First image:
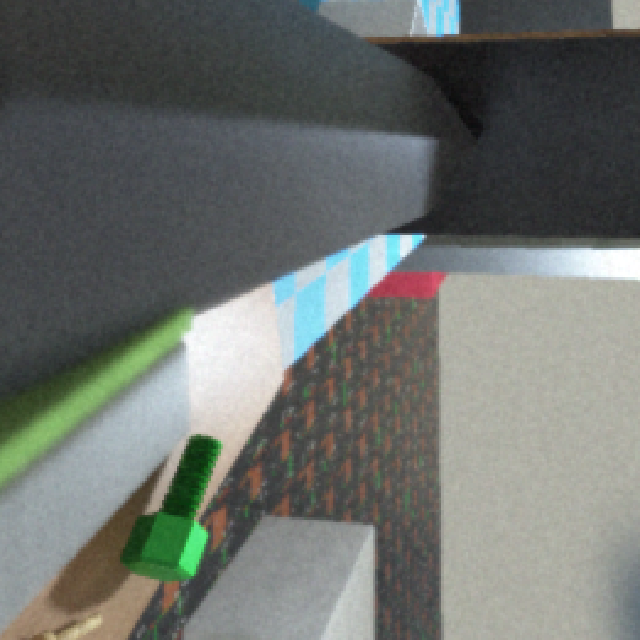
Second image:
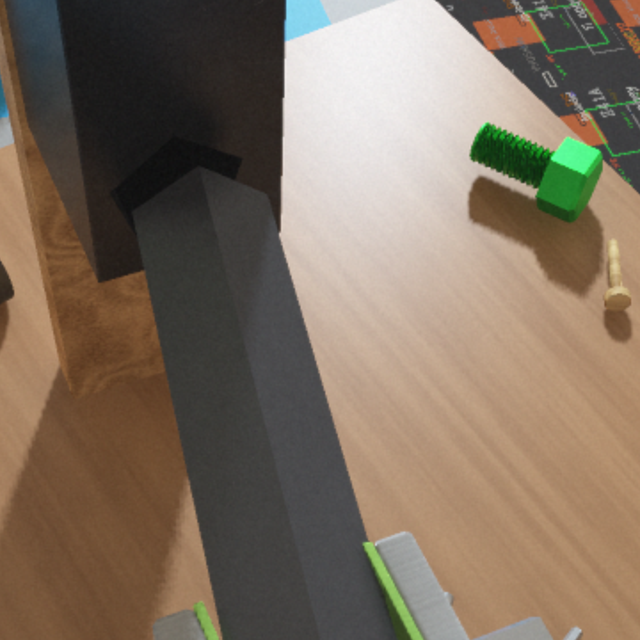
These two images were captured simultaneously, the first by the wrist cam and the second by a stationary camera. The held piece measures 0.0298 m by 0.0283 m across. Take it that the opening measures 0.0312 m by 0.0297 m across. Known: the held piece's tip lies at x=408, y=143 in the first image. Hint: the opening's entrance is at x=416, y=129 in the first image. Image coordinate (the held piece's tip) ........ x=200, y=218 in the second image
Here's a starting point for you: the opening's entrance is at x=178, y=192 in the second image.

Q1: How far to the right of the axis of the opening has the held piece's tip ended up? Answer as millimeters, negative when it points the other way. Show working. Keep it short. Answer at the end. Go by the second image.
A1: Tip at x=200, y=218, opening at x=178, y=192
Gap along the axis ≈ 10.1 mm
Pushed straight in, it lands at x=185, y=188
Its miss has a component of 8.0 px to the right
Scale that way ≈ 4.45 px/mm
Offset = 8.0 / 4.45 = 1.8 mm
=> +1.8
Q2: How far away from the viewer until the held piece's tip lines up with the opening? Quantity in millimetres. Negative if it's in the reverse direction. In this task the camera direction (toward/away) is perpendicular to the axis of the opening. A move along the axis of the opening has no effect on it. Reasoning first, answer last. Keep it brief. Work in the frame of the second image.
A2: The second image: tip at x=200, y=218, opening at x=178, y=192
The first image: tip at x=408, y=143, opening at x=416, y=129
Let g be the gap along the axis, d the offset away from the second image's camera, and s the offset to the right in the second image
s ≈ 1.8 mm
In the second image it looks 7.3 mm out along the axis: 0.73 g + 0.69 d = 7.3
In the first image it looks 3.0 mm out along the axis: 0.26 g + 0.93 d + 0.24 s = 3.0
Solving: g = 10.0 mm, d = 0.0 mm
=> 0.0
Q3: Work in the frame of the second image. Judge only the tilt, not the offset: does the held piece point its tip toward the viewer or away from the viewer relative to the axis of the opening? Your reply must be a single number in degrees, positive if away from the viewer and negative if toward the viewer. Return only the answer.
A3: +3
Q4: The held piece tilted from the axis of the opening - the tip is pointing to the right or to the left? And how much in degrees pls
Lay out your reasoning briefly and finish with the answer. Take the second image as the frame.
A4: Tip at x=200, y=218
50 mm back along its center line: x=245, y=397
If it were straight, that would be at x=288, y=386
The difference has a component of 43.0 px to the left
At about 4.97 px/mm, that's 43.0 / 4.97 = 8.7 mm
Its back end leans asin(8.7 / 50) = 10° that way, so its tip points to the right
=> Right, 10°
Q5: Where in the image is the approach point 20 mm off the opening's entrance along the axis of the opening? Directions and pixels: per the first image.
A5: x=394, y=143
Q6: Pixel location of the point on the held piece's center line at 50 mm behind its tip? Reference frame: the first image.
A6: x=323, y=138
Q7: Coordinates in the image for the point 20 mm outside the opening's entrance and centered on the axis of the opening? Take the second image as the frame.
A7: x=209, y=253
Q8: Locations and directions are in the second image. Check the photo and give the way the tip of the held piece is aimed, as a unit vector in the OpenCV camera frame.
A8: [-0.23, -0.82, 0.52]
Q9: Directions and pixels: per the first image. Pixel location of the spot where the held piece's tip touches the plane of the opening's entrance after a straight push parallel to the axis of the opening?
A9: x=418, y=136
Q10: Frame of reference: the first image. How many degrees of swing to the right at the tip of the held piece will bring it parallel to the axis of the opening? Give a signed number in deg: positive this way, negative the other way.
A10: -1
